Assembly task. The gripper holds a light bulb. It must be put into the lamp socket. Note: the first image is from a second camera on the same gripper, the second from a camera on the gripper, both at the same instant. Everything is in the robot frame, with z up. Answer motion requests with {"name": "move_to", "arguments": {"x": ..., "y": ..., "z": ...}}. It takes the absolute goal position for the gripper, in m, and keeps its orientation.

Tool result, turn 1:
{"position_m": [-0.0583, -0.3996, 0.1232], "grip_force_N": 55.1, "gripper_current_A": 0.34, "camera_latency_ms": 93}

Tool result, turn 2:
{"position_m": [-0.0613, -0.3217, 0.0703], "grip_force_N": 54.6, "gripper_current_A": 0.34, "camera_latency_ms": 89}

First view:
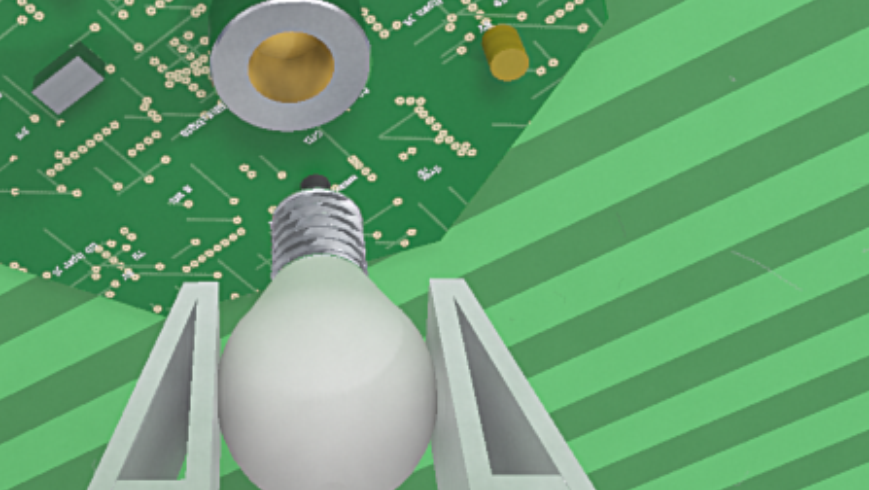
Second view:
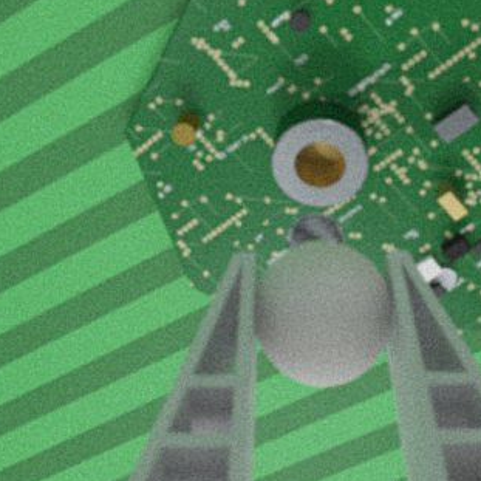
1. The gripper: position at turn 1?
[-0.0583, -0.3996, 0.1232]
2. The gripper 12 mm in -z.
{"name": "move_to", "arguments": {"x": -0.0613, "y": -0.3217, "z": 0.0583}}
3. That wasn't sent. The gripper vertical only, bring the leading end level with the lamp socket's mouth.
{"name": "move_to", "arguments": {"x": -0.0613, "y": -0.3217, "z": 0.0374}}
